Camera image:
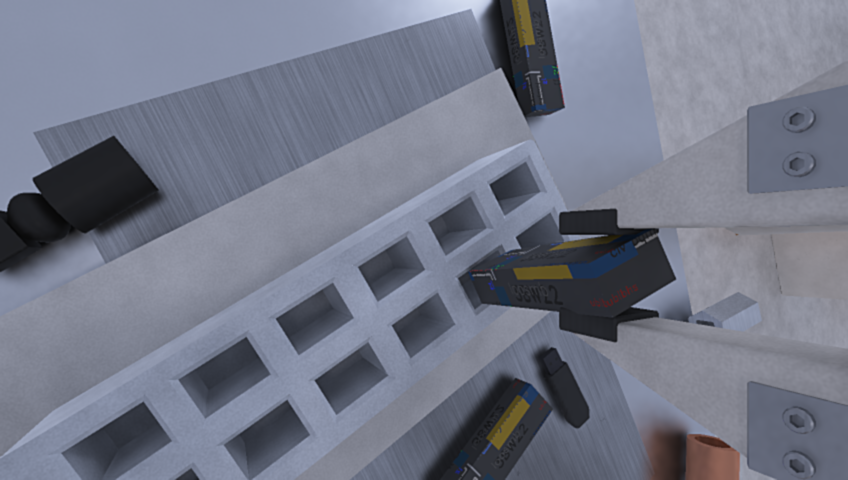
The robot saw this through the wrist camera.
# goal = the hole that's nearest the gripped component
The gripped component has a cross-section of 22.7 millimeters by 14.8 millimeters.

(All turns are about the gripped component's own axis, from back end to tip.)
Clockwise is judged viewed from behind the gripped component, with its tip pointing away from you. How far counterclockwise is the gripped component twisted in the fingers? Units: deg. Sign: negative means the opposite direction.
23
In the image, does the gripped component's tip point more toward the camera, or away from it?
away
